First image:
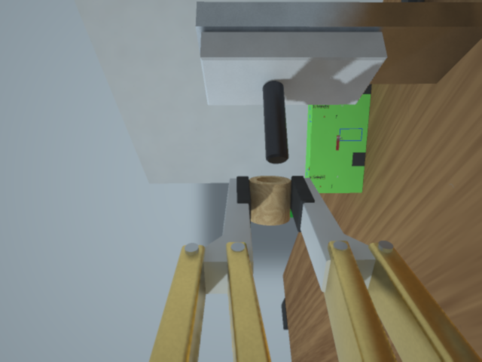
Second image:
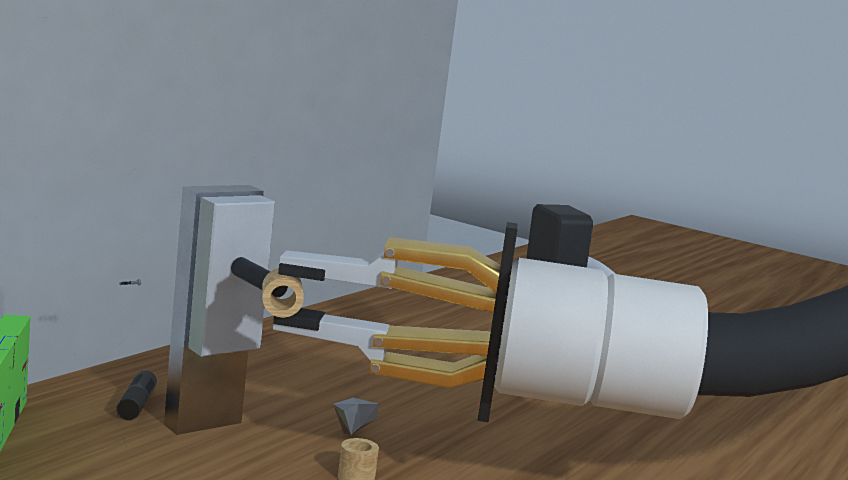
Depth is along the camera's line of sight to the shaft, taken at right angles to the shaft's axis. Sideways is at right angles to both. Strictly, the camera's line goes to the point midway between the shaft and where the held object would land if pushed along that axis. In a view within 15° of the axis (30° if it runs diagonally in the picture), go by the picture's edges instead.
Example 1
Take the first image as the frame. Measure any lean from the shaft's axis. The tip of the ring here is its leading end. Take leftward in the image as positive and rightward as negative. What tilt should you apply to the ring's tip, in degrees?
5°

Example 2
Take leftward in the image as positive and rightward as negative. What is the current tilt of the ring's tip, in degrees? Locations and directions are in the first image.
-5°

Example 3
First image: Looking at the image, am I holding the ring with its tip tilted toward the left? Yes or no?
No

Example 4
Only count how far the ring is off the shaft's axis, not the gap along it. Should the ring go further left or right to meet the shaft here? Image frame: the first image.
right

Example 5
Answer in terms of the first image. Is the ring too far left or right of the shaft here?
left

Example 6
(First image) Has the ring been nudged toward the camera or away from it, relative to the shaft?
Away from it

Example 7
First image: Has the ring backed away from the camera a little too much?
Yes

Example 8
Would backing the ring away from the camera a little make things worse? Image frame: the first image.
Yes

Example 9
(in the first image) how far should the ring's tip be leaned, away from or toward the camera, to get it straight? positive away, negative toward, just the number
+31°

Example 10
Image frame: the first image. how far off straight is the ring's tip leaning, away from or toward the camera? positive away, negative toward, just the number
-31°
